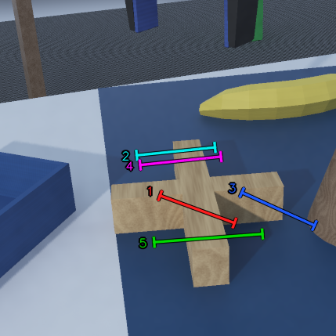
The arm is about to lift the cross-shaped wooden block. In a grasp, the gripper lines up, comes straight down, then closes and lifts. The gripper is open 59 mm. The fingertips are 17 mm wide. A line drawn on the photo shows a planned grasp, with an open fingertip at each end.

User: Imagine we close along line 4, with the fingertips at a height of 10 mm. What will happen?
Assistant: It's held firmly, and lifts cleanly.
